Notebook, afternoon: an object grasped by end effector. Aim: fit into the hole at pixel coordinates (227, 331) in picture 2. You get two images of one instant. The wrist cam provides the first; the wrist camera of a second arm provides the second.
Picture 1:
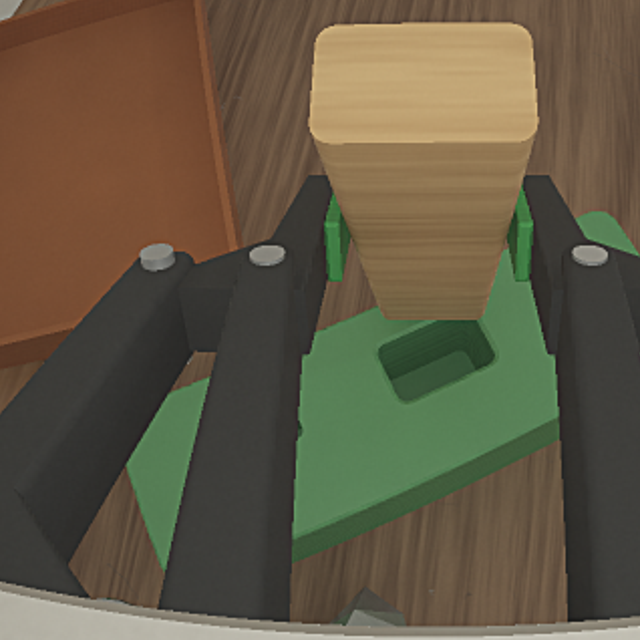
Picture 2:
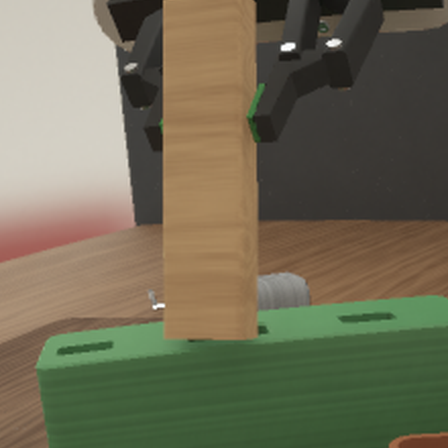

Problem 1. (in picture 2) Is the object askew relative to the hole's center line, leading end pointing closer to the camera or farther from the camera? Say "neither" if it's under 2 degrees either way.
closer
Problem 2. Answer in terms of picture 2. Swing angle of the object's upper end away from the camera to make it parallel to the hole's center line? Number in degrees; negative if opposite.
-11
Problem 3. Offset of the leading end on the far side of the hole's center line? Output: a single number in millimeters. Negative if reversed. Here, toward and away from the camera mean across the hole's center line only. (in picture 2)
-16
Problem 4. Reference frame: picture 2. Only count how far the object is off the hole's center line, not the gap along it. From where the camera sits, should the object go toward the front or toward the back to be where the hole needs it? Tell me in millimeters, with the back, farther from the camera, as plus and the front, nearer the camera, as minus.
+16 mm
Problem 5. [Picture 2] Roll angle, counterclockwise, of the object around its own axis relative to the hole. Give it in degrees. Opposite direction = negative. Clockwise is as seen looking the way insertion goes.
-26
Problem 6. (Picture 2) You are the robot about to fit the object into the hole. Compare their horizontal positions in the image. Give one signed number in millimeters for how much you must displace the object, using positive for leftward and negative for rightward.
-5 mm
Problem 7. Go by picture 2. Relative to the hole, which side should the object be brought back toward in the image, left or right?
Right
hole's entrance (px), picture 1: [436, 353]
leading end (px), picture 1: [432, 289]
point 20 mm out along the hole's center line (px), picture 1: [437, 322]
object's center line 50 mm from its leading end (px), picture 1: [430, 229]
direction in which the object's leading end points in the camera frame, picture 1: [0.02, 0.34, 0.94]
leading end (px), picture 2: [210, 338]
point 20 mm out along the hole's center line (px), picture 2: [221, 270]
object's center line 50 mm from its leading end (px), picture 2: [210, 175]
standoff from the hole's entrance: 2 mm
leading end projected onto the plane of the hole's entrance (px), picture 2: [211, 344]
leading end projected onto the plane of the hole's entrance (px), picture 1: [432, 292]
